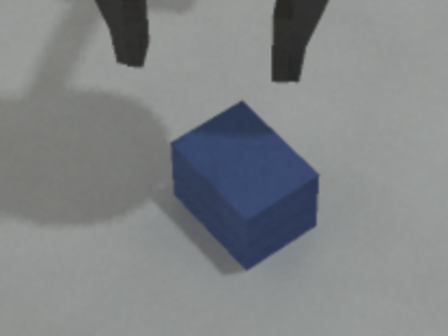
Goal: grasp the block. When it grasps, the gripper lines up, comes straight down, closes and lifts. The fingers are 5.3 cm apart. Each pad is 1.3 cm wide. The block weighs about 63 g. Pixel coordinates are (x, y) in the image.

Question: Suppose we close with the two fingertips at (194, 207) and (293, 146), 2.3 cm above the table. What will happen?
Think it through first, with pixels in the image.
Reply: Way in: clear.
The fingers overlap it by 1.3 cm from their tips.
Width at the pads: 3.7 cm
Once gripped, the pads press on it head-on.
Weight: about 63 g
Center of mass: (244, 184), 0.1 cm horizontally from the middle of where it's gripped
The pads can hold that.
Answer: It's held firmly, and lifts cleanly.
